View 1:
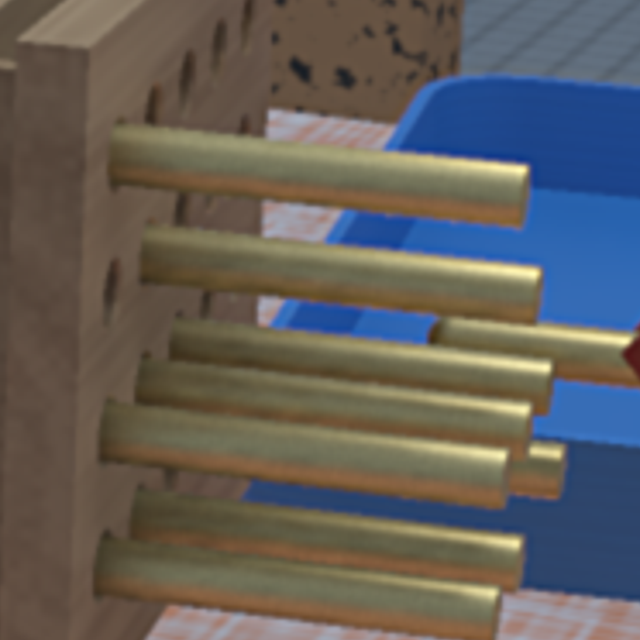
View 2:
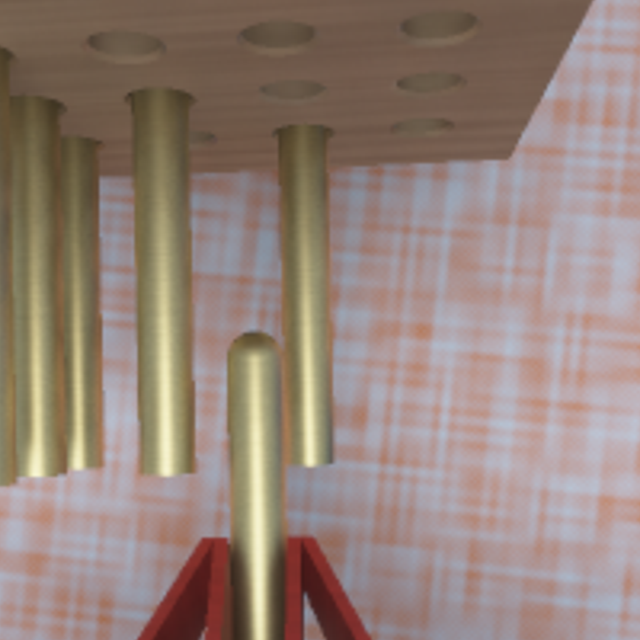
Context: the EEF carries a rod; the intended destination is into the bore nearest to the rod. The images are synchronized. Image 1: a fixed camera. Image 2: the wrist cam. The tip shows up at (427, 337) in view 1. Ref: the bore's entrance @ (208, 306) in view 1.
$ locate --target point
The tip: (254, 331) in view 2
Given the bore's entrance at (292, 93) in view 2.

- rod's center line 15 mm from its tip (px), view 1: (557, 351)
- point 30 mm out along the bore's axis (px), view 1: (461, 334)
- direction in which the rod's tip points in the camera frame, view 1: [-0.98, -0.10, 0.19]
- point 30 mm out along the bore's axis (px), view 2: (298, 359)
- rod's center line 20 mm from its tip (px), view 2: (258, 509)
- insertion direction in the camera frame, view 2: [-0.02, -1.00, 0.00]
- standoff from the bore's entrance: 26.8 mm
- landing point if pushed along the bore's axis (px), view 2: (249, 93)
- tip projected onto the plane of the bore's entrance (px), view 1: (198, 311)

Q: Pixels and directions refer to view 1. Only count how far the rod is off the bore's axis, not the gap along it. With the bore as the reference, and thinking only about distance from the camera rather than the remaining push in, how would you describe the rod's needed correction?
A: Further from the camera

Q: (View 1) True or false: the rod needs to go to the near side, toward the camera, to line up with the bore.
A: False

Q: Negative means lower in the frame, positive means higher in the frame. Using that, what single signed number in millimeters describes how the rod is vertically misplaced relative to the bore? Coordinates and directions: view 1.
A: -0.7 mm

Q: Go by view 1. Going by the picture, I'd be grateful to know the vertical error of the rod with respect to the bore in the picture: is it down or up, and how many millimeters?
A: Down, 0.7 mm

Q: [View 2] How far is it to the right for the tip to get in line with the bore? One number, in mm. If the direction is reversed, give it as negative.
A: 4.9

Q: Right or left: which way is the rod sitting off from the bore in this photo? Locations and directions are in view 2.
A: left
